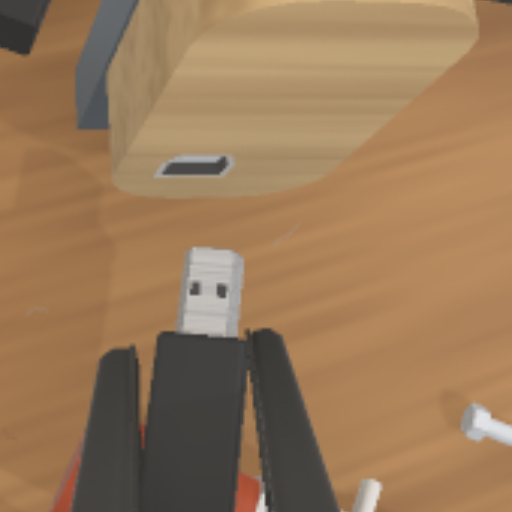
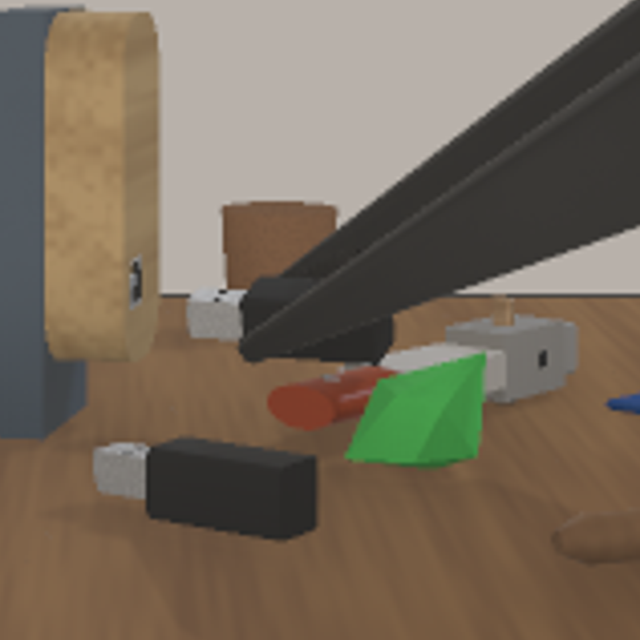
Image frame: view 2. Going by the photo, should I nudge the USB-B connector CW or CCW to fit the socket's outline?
Nudge it 17° CW.
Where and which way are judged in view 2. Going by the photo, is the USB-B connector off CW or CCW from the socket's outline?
It's off 17° CCW.
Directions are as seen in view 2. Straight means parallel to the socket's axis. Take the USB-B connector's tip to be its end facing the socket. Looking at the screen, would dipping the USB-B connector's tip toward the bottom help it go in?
Yes
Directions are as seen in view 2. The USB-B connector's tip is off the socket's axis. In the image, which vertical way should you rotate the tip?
Down
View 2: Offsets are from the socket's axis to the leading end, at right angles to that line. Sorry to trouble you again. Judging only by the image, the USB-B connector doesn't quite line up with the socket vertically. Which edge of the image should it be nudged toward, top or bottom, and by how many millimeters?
Top, 5.2 mm
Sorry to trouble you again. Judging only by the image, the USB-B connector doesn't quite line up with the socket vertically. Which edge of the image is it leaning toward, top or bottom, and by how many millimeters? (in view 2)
Bottom, 5.2 mm
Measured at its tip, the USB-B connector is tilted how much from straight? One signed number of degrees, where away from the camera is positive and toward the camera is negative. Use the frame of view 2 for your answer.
+12°
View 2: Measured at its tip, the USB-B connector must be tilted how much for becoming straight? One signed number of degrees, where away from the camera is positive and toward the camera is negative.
-12°
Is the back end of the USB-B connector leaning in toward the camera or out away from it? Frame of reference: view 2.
toward
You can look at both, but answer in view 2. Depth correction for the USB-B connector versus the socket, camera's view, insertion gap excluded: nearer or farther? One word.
nearer
